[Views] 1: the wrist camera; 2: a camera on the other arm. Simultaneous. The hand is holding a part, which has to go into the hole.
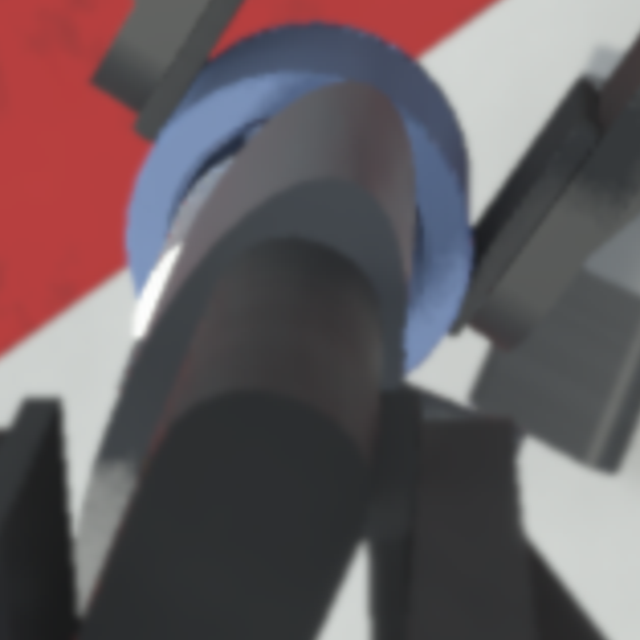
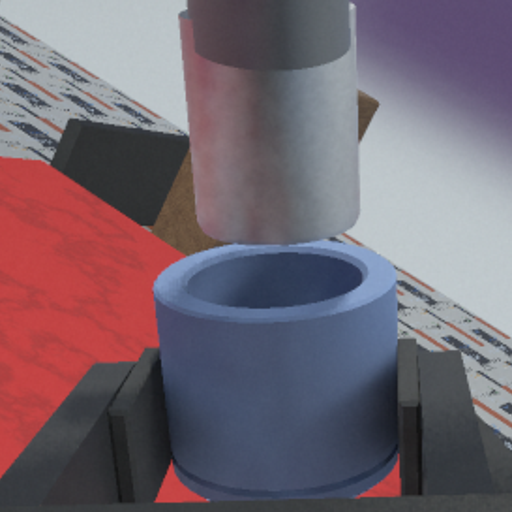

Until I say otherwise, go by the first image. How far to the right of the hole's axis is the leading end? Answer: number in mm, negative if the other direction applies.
-0.8
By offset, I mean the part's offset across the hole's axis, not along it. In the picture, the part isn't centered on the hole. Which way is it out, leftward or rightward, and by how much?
Leftward, 0.8 mm
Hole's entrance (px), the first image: (298, 247)
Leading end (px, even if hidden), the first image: (285, 259)
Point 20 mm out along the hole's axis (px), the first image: (282, 317)
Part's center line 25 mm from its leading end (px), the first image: (261, 354)
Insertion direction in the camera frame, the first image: [0.04, -0.38, 0.92]
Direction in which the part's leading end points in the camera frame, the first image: [0.04, -0.38, 0.92]
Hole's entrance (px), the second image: (274, 275)
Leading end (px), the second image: (279, 222)
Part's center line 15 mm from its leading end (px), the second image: (271, 84)
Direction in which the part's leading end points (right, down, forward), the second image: [0.04, 0.89, 0.46]
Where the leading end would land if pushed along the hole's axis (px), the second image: (282, 275)
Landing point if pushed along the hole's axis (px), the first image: (290, 239)
